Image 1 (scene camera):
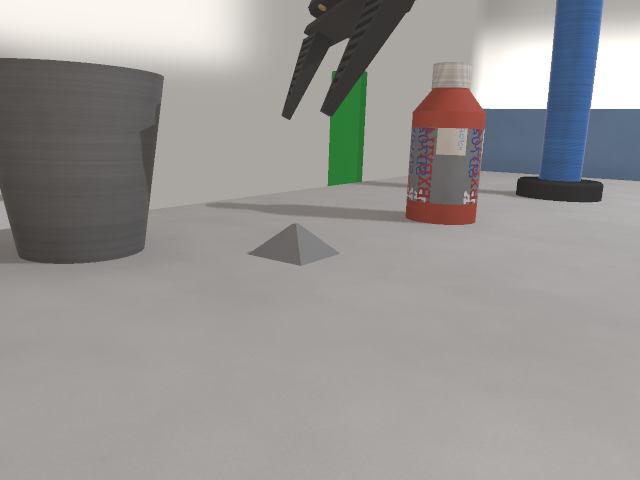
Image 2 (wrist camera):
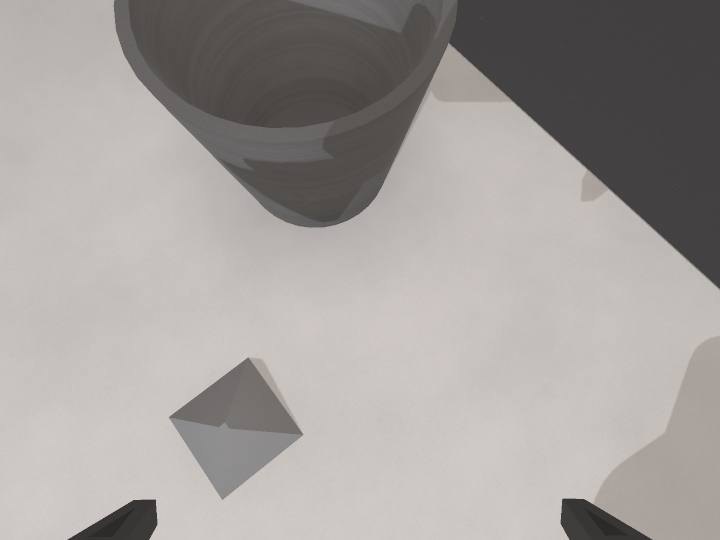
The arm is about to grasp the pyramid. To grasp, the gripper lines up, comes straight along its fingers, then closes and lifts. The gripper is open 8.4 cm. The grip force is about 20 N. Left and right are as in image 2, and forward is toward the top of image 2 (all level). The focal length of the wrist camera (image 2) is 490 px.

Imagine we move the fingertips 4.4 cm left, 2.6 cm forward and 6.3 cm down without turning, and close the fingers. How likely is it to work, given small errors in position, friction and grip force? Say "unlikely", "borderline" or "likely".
unlikely
